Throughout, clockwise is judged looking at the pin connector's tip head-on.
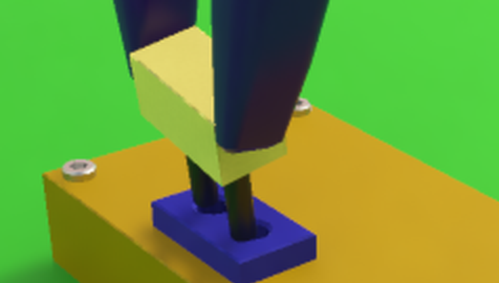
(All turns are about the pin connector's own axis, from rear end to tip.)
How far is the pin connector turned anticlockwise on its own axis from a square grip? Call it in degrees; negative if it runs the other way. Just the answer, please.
-5
